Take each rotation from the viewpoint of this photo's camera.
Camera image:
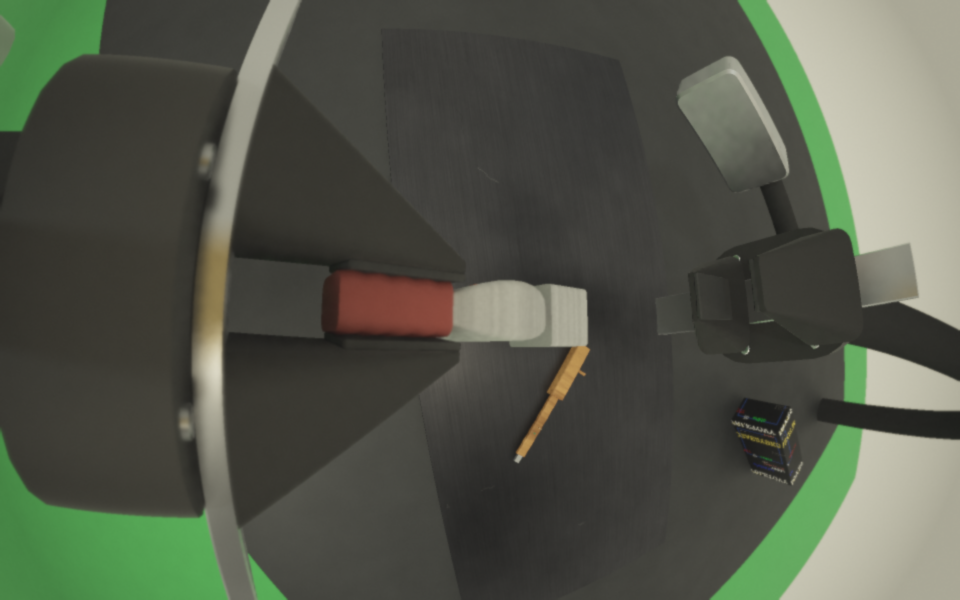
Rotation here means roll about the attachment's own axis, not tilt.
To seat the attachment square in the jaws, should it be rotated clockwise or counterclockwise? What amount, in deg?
clockwise, 6 deg
